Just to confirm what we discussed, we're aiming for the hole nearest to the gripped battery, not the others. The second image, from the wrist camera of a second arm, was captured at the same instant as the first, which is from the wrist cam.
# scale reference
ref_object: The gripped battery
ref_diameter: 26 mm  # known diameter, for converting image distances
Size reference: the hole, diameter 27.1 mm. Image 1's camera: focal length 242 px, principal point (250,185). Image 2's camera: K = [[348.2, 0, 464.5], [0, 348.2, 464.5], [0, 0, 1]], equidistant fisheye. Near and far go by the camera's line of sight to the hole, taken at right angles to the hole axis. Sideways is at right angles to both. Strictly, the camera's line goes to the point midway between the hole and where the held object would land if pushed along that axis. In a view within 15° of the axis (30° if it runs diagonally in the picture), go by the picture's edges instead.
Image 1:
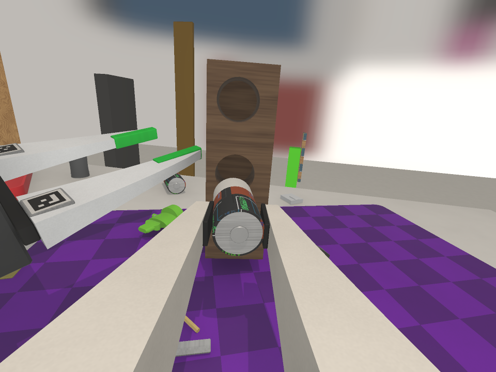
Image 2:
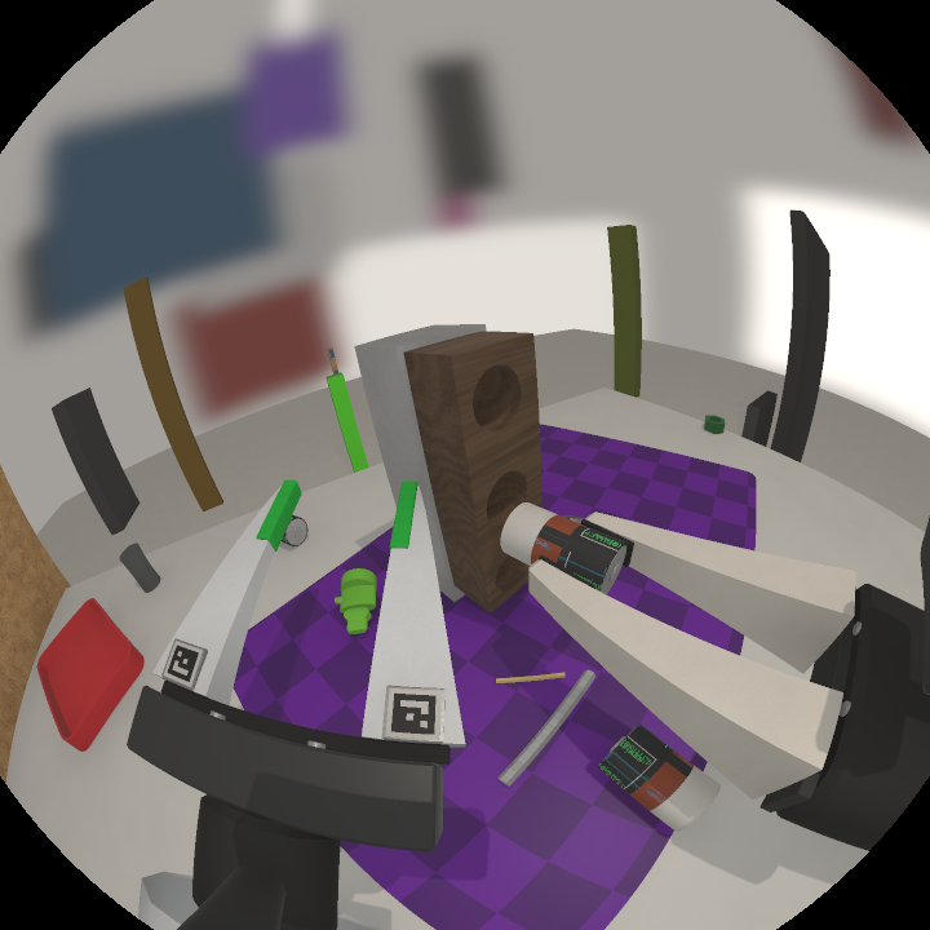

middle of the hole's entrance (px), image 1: (234,174)
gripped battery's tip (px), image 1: (232,195)
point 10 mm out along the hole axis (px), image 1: (234,178)
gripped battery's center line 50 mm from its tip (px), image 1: (239,233)
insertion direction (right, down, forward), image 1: [-0.06, -0.31, 0.95]
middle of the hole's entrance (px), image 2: (507,498)
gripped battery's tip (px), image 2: (517,528)
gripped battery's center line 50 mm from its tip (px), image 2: (613,572)
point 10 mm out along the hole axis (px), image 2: (524,506)
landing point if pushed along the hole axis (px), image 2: (508,523)
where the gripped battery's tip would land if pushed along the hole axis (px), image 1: (232,192)

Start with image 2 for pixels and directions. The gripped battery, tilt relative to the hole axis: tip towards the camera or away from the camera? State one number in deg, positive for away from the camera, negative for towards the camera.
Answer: -3.6

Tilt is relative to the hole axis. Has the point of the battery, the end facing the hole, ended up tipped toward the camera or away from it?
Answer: Toward the camera

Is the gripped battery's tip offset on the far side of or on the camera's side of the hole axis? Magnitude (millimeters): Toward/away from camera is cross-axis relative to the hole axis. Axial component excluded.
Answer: far side, 10 mm

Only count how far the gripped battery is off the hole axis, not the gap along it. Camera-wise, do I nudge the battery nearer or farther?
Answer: nearer

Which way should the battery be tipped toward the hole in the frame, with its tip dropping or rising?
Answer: rising

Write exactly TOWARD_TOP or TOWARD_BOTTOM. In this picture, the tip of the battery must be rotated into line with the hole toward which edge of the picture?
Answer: TOWARD_TOP

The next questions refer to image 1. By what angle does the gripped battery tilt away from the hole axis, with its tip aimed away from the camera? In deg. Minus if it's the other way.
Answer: -1.1
